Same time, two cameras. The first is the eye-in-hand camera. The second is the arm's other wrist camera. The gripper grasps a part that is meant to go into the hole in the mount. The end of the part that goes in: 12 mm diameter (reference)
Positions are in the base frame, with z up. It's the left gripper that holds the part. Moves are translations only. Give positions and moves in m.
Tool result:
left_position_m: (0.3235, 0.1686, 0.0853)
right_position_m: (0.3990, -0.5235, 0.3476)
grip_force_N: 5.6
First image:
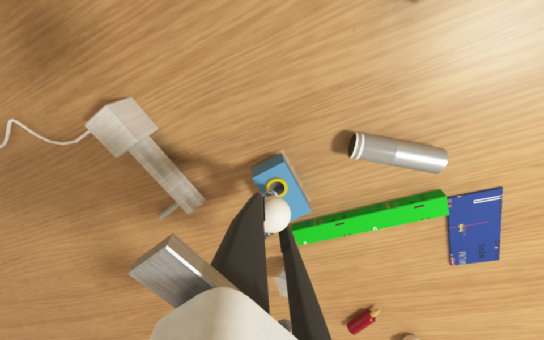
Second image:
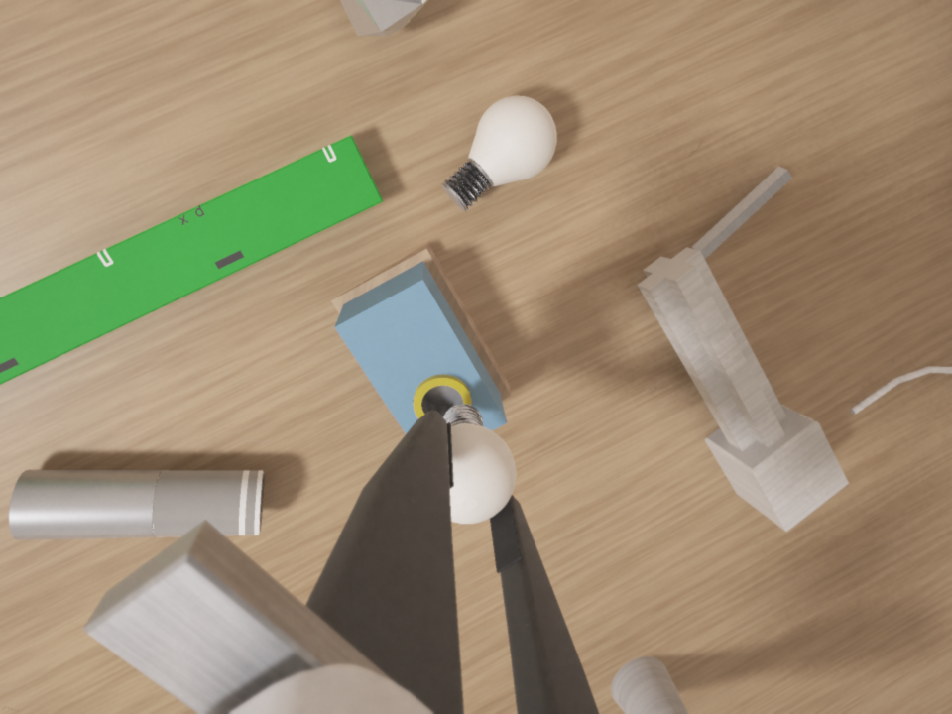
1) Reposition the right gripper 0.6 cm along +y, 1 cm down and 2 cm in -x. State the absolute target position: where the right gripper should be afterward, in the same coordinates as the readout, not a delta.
(0.3790, -0.5175, 0.3376)
